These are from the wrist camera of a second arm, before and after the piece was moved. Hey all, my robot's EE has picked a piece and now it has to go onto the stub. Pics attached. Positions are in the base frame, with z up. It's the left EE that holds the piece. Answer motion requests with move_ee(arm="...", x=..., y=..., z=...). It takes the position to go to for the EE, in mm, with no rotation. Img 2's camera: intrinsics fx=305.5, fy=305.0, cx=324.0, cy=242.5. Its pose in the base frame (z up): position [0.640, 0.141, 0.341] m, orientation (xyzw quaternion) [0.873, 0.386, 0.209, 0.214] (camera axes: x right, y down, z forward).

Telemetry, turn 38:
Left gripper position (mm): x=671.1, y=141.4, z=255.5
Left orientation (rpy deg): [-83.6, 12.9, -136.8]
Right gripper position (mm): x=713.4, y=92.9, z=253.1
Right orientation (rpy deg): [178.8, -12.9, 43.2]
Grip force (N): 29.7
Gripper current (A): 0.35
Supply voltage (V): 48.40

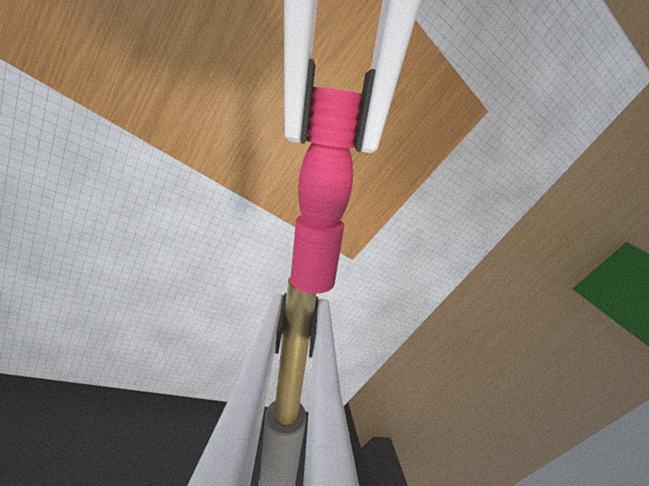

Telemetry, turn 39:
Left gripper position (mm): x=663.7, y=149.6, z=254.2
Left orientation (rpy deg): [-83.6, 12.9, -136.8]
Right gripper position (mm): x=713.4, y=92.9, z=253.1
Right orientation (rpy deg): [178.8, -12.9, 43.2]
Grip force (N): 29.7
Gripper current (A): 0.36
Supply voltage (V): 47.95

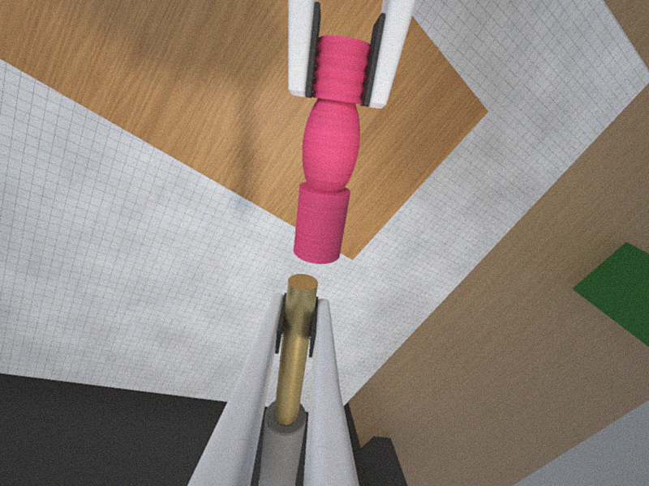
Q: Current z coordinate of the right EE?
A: 253.1
